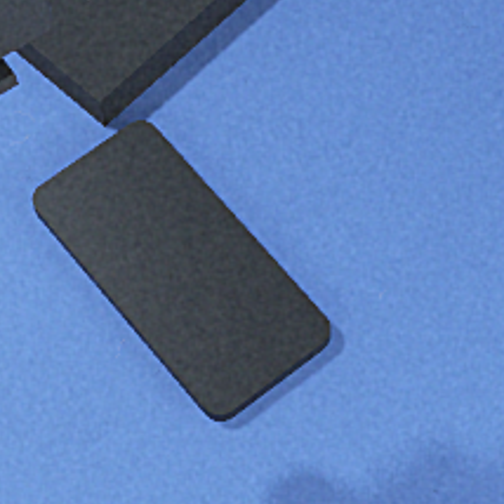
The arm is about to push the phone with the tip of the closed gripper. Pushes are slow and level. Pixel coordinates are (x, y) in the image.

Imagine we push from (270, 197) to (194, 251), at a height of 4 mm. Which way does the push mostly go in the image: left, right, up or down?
left

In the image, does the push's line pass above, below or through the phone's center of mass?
Through it

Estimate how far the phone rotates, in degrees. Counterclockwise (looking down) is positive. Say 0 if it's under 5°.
0
